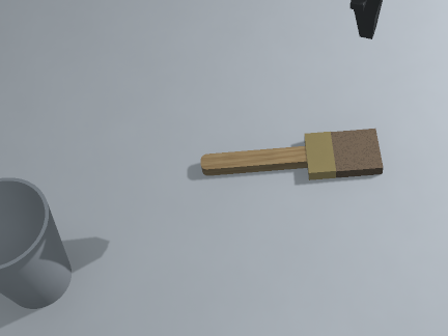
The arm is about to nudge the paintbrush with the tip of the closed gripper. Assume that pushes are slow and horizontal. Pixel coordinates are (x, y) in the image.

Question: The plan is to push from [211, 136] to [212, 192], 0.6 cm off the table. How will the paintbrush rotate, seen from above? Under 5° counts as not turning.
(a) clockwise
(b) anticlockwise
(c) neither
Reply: b
